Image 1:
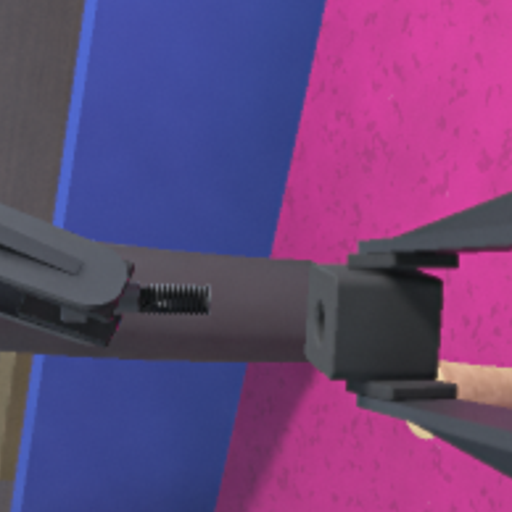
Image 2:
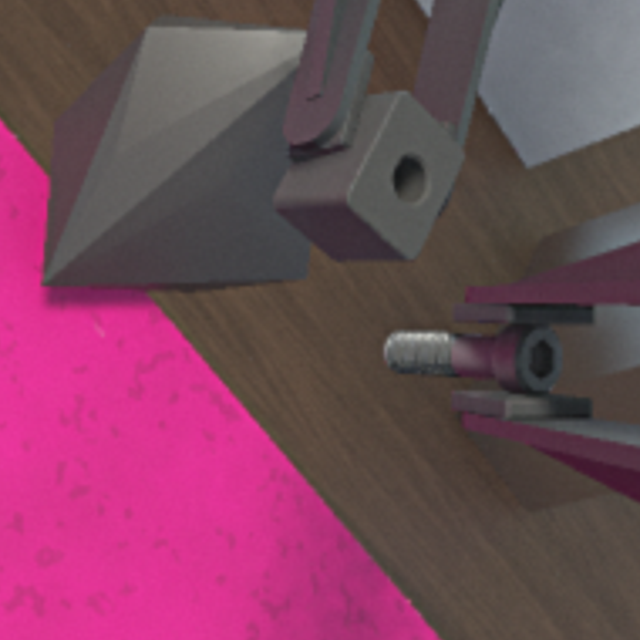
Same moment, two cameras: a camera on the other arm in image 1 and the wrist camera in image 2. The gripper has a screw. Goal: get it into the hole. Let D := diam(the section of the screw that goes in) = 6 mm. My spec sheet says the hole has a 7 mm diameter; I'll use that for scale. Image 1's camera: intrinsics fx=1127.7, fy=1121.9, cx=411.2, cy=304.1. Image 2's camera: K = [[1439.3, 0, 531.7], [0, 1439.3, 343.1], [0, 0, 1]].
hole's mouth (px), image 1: x=319, y=324
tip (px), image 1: x=209, y=300
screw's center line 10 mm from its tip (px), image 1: x=154, y=298
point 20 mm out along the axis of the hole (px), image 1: x=196, y=321
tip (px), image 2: x=399, y=352
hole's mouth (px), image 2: x=412, y=180
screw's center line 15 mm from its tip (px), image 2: x=476, y=356
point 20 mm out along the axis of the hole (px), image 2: x=508, y=174
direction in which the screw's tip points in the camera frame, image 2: [-0.75, -0.03, 0.67]
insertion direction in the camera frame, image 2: [-0.75, -0.03, 0.67]
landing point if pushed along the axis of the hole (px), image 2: x=330, y=348
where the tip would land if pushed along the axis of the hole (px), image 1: x=286, y=302
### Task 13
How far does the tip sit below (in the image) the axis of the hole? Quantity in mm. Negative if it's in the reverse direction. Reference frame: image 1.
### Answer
-4
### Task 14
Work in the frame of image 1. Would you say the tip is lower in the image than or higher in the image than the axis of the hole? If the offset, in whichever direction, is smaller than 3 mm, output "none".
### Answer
higher
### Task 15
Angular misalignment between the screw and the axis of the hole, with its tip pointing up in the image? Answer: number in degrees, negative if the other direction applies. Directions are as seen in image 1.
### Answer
0
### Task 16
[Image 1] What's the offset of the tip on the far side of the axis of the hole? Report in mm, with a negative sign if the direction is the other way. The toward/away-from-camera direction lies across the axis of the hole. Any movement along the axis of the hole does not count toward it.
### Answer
30
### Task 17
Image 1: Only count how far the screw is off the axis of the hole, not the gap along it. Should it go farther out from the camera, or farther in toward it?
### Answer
Farther in toward the camera, 30 mm.
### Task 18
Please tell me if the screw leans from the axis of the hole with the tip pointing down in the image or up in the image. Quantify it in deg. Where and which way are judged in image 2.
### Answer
0°
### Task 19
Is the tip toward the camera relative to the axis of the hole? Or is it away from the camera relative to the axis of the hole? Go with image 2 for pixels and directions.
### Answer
toward
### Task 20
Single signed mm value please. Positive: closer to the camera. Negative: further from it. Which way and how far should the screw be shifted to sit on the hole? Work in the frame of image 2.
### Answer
-17
